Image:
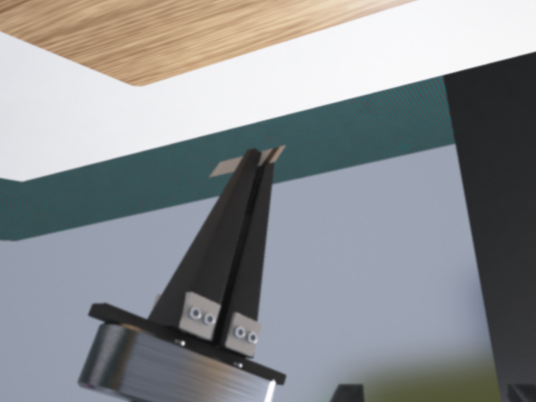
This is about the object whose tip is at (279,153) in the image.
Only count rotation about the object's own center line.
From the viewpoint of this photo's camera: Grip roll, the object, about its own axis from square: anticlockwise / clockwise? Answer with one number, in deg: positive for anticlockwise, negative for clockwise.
-16

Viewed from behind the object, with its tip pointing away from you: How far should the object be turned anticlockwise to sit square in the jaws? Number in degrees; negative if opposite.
-16

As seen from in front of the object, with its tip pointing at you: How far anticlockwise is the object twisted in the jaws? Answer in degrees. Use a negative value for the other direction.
-16

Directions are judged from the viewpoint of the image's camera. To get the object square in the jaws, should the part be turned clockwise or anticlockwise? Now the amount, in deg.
16° anticlockwise
